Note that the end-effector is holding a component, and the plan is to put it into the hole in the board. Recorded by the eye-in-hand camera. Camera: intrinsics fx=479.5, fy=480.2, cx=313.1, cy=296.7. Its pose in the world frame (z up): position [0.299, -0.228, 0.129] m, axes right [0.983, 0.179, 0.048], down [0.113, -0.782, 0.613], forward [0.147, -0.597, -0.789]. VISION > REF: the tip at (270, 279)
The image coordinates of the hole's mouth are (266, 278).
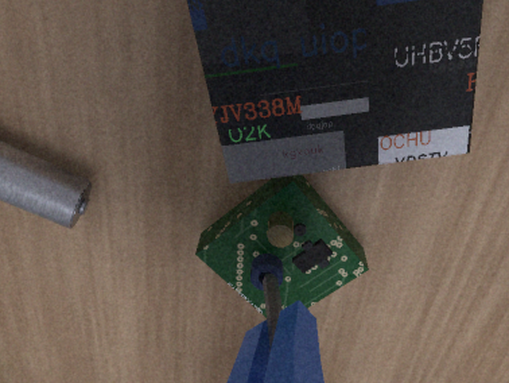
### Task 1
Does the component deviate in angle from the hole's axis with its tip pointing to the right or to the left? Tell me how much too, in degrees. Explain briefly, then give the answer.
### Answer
Tip at (270, 279)
20 mm back along its center line: (275, 321)
If it were straight, that would be at (268, 327)
The difference has a component of 7.3 px to the right
At about 4.14 px/mm, that's 7.3 / 4.14 = 1.8 mm
Its tail end leans asin(1.8 / 20) = 5° that way, so its tip points to the left
Answer: Left, 5°
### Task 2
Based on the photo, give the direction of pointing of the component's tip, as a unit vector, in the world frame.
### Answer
[-0.08, -0.09, -0.99]
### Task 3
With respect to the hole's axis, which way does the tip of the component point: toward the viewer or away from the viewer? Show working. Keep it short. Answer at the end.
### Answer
If it were straight, the component would be seen about 36° from end-on
It's seen about 31° from end-on
Its tail end leans 36 - 31 = 5° toward the viewer, so its tip points away from the viewer
Answer: Away
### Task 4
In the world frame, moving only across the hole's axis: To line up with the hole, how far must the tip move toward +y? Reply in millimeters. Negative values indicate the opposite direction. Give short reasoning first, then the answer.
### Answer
Move to the right ≈ -1.0 mm, along [1.00, 0.09, 0.00]
Move away from the viewer ≈ 1.5 mm, along [0.09, -1.00, 0.00]
y: -1.0 × 0.09 + 1.5 × -1.0 = -1.6 mm
Answer: -1.6
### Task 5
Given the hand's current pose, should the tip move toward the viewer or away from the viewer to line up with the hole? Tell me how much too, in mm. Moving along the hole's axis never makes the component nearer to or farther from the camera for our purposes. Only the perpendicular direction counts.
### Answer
Away, 1.5 mm
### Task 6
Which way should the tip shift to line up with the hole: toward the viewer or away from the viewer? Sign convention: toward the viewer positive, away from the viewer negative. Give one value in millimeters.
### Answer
-1.5
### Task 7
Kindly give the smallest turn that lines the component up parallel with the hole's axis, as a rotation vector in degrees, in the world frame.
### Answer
[5, -5, 0]
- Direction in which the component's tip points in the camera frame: [-0.14, -0.54, 0.83]
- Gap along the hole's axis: 2.2 mm
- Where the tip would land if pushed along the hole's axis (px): (270, 274)
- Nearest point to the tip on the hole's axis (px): (266, 283)
